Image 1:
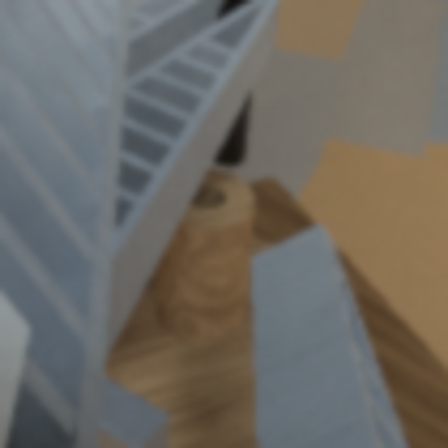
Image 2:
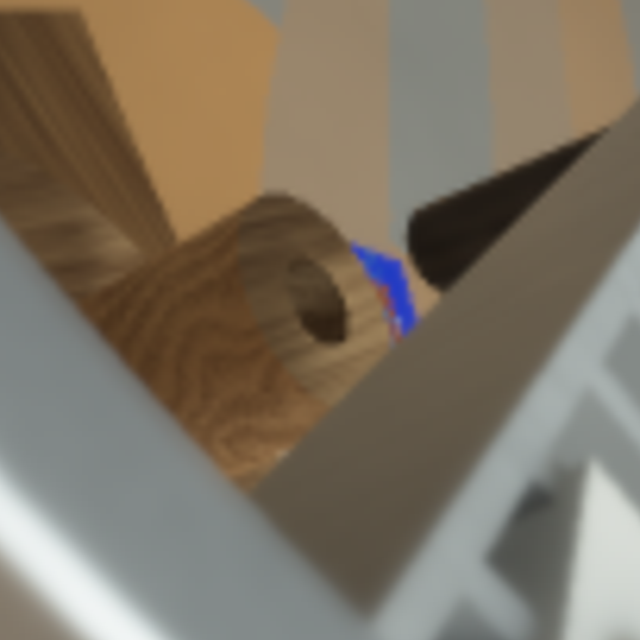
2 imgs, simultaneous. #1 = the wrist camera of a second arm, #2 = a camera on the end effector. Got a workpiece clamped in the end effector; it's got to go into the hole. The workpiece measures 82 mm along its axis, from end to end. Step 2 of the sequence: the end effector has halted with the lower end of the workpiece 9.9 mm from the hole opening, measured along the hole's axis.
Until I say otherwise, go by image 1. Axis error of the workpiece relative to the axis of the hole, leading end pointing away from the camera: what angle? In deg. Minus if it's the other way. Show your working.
If it were straight, the workpiece would be seen about 54° from end-on
It's seen about 48° from end-on
Its back end leans 54 - 48 = 6° closer to the camera, so its leading end points farther from the camera
=> 6
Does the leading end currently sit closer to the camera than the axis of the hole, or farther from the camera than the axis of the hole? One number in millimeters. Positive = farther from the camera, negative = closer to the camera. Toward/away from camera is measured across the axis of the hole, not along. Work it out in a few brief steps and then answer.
Image 1: leading end at (227, 157), hole at (206, 197)
Image 2: leading end at (428, 254), hole at (318, 301)
Let g be the gap along the axis, d the offset away from image 1's camera, and s the offset to the right in image 1
s ≈ 4.0 mm
In image 1 it looks 8.9 mm out along the axis: 0.79 g + 0.62 d - 0.01 s = 8.9
In image 2 it looks 0.9 mm across the axis (down is positive): -0.82 d + 0.58 s = 0.9
Solving: g = 10.0 mm, d = 1.7 mm
=> 1.7
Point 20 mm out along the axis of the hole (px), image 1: (211, 122)
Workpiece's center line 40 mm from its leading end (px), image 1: (238, 6)
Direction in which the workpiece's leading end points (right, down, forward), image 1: [-0.04, 0.80, 0.59]
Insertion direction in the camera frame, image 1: [-0.04, 0.86, 0.51]
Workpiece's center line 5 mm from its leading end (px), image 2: (473, 235)
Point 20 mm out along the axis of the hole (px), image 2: (495, 206)
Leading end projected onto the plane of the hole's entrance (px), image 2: (343, 299)
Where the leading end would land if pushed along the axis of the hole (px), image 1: (224, 193)
